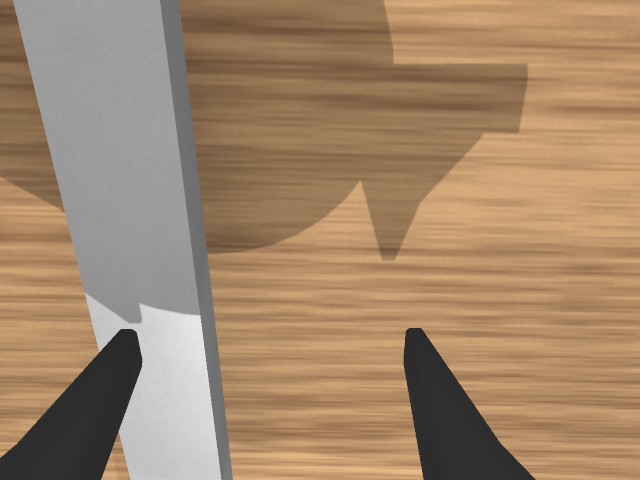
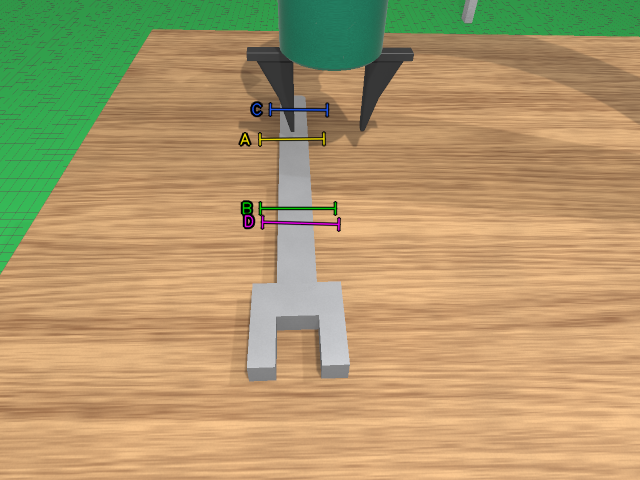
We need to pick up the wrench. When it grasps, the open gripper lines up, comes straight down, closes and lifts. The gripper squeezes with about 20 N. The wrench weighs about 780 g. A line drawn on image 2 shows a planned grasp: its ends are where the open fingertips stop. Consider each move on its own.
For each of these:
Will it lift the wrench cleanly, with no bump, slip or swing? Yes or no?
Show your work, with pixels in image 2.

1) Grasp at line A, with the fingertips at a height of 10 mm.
Open fingertips: (259, 139) and (323, 138)
Way in: clear.
The fingers overlap it by 4 mm from their tips.
Width at the pads: 23 mm
Once gripped, the pads press on it head-on.
Weight: about 780 g
Center of mass: (295, 208), 84 mm horizontally from the middle of where it's gripped
That's more twist than the pads can resist.
Answer: No

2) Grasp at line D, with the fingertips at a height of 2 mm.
Open fingertips: (262, 222) and (338, 224)
Way in: clear.
The fingers overlap it by 12 mm from their tips.
Width at the pads: 23 mm
Once gripped, the pads press on it head-on.
Weight: about 780 g
Center of mass: (295, 208), 10 mm horizontally from the middle of where it's gripped
The pads can hold that.
Answer: Yes

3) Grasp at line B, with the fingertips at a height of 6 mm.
Open fingertips: (260, 208) and (335, 208)
Way in: clear.
The fingers overlap it by 8 mm from their tips.
Width at the pads: 23 mm
Once gripped, the pads press on it head-on.
Weight: about 780 g
Center of mass: (295, 208), 1 mm horizontally from the middle of where it's gripped
The pads can hold that.
Answer: Yes
